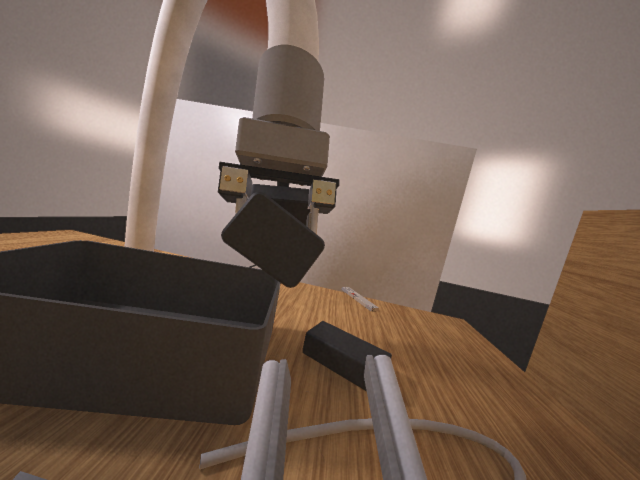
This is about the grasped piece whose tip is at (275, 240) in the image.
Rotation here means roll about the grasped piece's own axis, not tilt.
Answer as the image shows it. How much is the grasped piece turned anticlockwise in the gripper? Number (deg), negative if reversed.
-32

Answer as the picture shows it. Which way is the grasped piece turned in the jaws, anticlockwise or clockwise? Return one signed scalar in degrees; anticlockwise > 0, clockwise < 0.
-32

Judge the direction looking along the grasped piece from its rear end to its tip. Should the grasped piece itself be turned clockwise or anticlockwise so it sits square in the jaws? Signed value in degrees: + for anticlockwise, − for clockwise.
-32

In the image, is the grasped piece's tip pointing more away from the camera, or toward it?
Toward
